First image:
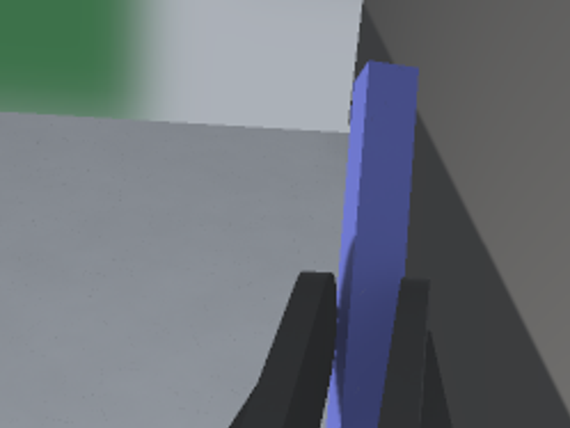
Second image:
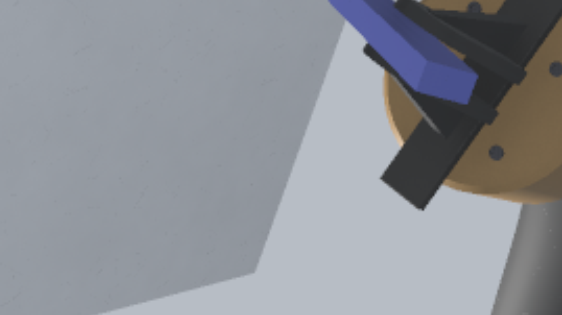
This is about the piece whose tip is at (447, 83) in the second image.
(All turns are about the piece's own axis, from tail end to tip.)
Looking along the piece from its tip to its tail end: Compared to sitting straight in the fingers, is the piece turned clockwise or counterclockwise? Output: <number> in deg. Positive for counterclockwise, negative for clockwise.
16
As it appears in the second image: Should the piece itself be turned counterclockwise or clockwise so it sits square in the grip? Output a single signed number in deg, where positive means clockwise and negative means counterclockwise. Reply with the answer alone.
16
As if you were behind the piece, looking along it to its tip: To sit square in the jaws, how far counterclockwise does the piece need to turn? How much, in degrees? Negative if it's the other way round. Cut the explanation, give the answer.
16
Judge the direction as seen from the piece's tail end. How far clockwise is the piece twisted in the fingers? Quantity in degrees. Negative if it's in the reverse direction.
16
